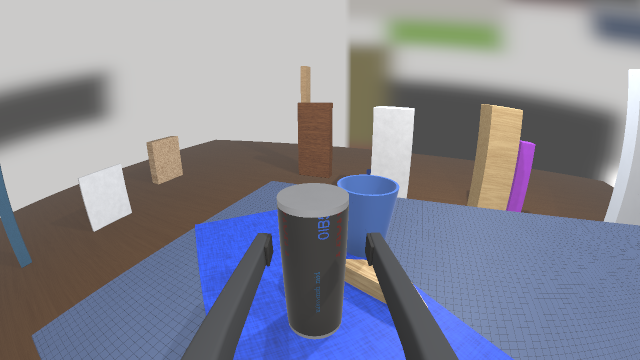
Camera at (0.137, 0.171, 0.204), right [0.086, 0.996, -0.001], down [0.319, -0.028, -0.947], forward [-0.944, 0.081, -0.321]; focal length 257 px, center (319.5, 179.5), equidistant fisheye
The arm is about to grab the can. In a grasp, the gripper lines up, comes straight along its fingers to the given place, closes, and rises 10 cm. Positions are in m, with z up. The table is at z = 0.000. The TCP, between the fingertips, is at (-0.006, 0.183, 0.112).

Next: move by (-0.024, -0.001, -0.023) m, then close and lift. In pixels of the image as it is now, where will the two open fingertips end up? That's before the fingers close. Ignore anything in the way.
(275, 251) and (354, 251)

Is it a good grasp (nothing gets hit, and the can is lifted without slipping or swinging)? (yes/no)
yes

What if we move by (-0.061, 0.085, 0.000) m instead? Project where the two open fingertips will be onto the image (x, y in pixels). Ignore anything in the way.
(372, 202) and (434, 200)

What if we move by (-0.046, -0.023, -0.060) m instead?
(257, 269) and (323, 271)

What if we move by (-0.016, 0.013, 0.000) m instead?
(292, 230) and (377, 229)

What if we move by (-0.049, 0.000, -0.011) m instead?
(278, 222) and (350, 222)
